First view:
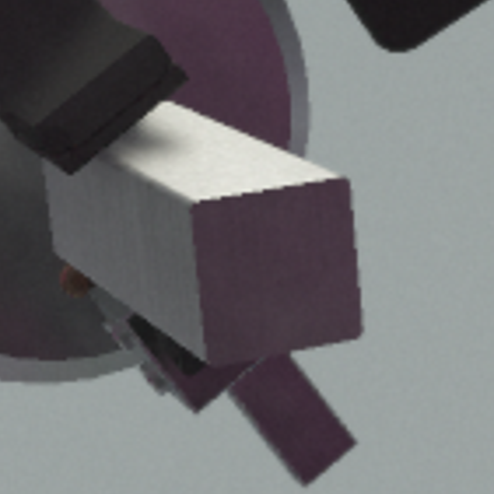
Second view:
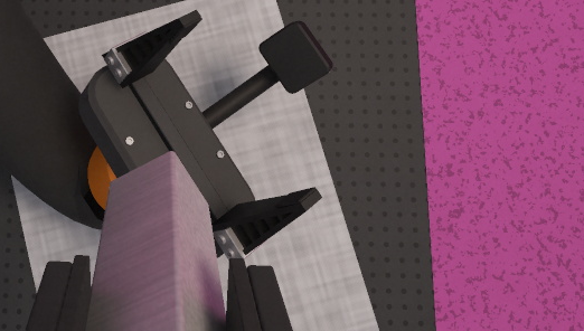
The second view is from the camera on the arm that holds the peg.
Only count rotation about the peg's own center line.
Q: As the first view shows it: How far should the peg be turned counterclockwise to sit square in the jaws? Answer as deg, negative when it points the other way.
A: 31
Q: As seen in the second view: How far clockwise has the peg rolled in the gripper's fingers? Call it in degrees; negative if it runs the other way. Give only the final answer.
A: -31
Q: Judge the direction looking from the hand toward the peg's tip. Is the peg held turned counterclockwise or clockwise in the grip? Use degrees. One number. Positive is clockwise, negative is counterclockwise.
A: -31
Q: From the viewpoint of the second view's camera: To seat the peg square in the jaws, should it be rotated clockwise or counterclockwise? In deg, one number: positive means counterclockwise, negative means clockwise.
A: -31
